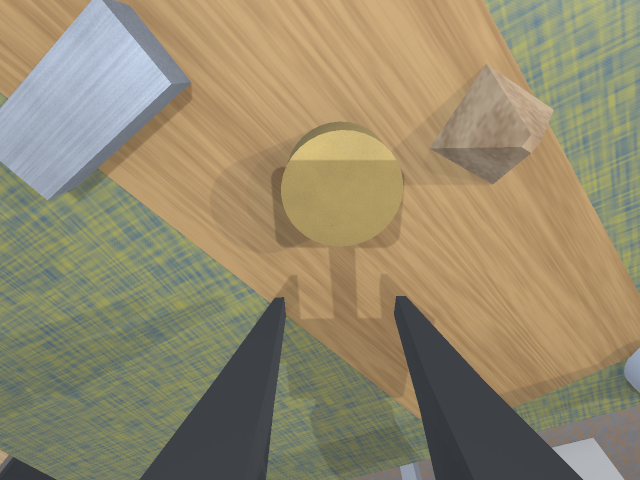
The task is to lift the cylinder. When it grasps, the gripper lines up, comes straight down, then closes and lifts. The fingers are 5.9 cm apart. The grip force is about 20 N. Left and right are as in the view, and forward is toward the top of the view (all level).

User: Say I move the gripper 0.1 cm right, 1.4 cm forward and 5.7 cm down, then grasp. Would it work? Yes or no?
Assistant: No
